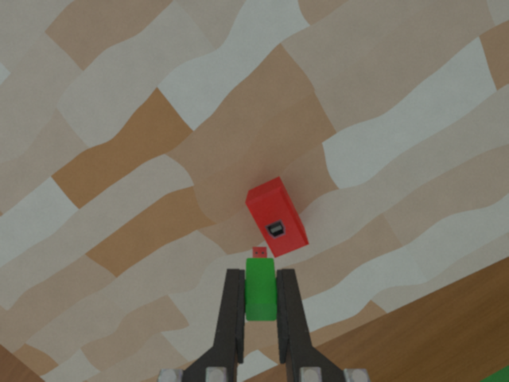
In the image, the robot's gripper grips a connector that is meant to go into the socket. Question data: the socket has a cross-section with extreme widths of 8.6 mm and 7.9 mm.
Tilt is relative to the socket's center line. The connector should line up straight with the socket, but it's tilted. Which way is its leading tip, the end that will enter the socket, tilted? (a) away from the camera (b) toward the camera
b

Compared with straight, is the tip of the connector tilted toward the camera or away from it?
The tip is tilted 7° toward the camera.

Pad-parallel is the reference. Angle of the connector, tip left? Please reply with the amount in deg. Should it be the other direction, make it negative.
0

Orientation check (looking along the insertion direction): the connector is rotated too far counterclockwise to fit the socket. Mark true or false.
False

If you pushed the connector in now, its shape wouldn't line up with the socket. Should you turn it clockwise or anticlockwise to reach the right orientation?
Turn it anticlockwise.

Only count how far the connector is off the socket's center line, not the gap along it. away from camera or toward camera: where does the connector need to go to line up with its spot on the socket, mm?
toward camera, 10 mm

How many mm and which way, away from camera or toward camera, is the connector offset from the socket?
10 mm away from the camera.

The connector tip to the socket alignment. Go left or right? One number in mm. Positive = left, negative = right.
-10

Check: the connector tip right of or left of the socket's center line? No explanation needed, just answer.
left

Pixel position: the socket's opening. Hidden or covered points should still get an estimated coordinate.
[276, 229]

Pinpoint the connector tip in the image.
[259, 251]

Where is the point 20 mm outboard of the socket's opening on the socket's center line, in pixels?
[277, 246]

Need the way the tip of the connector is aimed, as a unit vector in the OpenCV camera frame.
[0.00, -0.42, 0.91]

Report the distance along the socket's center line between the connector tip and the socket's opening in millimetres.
8 mm

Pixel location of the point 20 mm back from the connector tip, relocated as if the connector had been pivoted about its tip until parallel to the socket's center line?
[257, 272]

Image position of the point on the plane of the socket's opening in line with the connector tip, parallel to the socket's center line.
[260, 244]

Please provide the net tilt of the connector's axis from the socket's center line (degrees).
8
